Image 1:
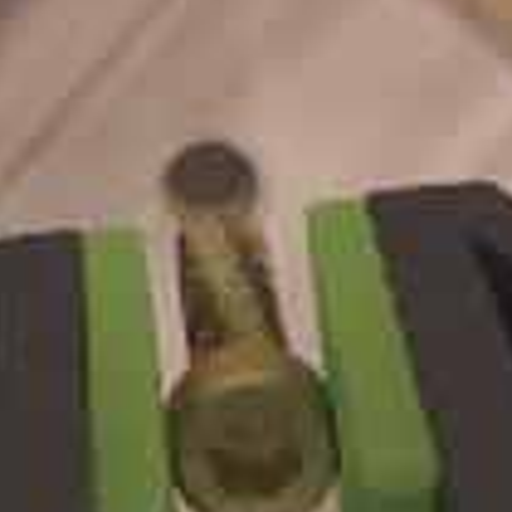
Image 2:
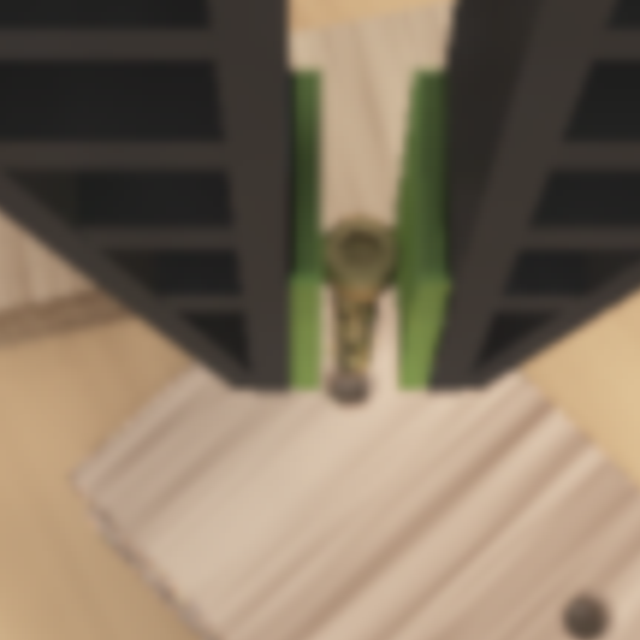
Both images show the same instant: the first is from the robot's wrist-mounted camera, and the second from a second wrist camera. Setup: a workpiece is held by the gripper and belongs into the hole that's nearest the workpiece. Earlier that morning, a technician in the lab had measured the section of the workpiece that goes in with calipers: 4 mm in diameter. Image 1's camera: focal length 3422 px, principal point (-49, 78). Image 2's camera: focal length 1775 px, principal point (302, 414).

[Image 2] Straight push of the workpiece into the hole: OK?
Yes. It's lined up and straight, so slide it straight in.
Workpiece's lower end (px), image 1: (220, 248)
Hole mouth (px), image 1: (210, 192)
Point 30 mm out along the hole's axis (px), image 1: (248, 437)
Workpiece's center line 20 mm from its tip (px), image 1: (248, 416)
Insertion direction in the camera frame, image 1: [0.03, -0.26, 0.96]
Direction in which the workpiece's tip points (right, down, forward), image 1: [0.03, -0.26, 0.97]
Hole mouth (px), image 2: (348, 383)
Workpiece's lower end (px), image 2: (351, 354)
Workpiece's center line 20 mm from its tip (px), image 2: (359, 269)
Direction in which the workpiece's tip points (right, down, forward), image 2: [0.00, 0.30, 0.95]
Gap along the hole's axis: 8.0 mm
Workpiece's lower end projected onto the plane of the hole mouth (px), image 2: (349, 383)
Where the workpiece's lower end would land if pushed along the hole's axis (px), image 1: (211, 192)
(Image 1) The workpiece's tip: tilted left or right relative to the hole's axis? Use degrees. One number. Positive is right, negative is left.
0
